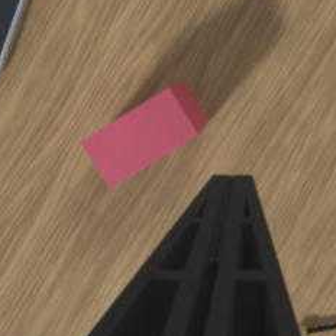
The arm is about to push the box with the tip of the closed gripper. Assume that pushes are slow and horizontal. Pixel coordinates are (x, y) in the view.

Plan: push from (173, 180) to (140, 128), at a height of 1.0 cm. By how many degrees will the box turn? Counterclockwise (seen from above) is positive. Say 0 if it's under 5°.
-43
